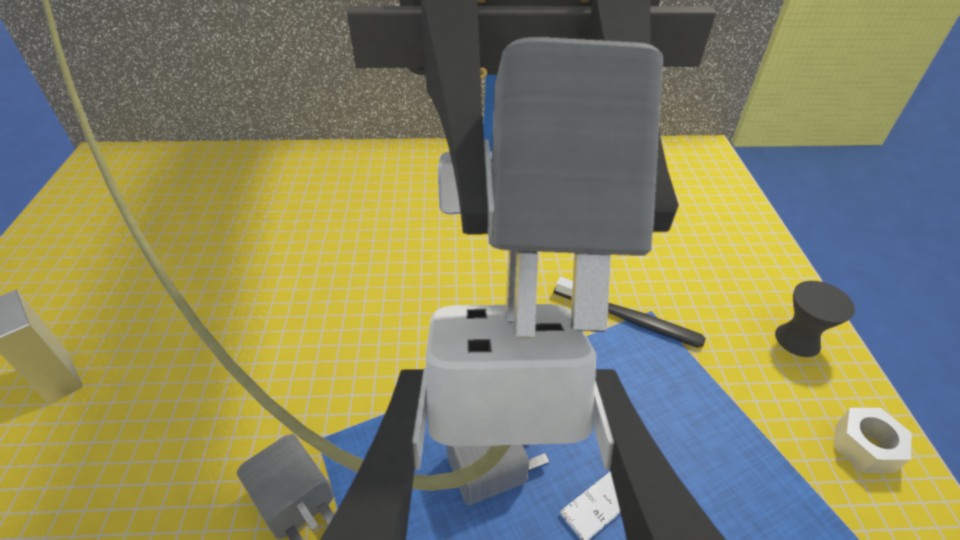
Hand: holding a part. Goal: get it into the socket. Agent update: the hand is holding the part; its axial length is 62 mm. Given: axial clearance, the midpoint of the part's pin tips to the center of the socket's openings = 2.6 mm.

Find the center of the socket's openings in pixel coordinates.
(514, 327)

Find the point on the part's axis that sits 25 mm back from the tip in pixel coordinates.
(562, 225)

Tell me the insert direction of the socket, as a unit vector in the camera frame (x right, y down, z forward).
[0.01, 0.96, 0.27]

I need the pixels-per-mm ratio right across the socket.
3.9

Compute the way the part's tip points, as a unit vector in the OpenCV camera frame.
[-0.04, 1.00, 0.06]

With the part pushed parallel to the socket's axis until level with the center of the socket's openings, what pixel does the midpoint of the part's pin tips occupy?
(557, 339)

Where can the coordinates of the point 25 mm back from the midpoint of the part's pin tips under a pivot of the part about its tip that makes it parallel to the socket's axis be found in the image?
(560, 227)

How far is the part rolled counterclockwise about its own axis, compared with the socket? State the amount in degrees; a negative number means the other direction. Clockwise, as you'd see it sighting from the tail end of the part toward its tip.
0.0

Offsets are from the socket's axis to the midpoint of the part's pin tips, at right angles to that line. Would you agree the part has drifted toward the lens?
Yes

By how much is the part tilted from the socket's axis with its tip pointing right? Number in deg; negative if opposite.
-1.4

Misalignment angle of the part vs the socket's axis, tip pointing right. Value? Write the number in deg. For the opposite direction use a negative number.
-1.4

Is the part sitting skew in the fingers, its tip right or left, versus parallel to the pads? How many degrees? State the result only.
3.1 degrees left

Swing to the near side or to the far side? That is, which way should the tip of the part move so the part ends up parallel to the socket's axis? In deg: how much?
12.7 degrees to the far side

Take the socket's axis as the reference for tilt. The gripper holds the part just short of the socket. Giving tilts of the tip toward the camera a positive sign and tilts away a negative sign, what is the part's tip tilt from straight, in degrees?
+12.7°

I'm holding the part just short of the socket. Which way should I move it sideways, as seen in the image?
Left.
